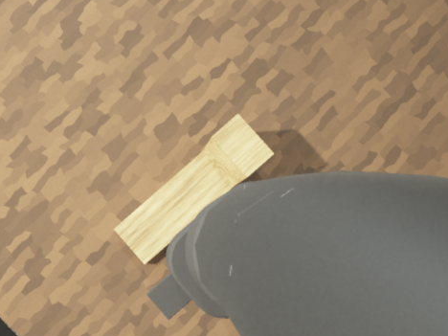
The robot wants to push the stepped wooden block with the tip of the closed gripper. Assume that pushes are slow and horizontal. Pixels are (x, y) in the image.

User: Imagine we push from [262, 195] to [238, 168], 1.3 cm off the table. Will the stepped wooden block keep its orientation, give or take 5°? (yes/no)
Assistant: no
